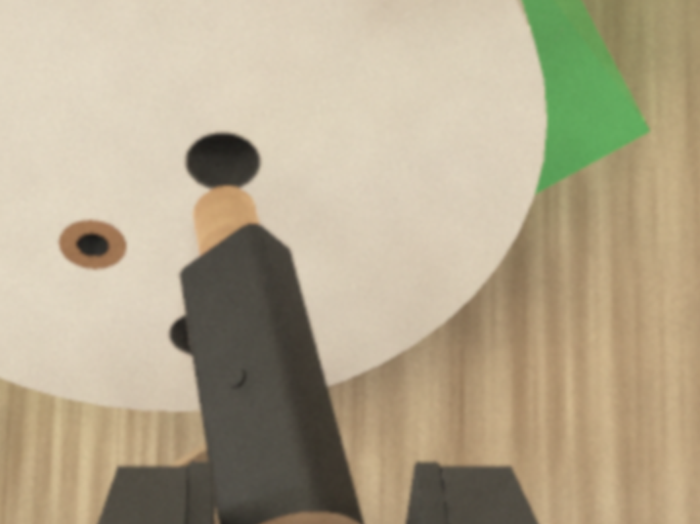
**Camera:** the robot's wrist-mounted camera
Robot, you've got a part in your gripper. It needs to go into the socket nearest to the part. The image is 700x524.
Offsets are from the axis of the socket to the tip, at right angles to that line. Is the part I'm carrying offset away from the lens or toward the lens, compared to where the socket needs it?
It's offset away from the lens.
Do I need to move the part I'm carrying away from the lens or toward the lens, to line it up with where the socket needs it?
I need to move it toward the lens.
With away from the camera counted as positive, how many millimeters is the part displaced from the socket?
1.3 mm
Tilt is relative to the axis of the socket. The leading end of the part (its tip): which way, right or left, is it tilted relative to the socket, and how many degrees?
Left, 8.7°
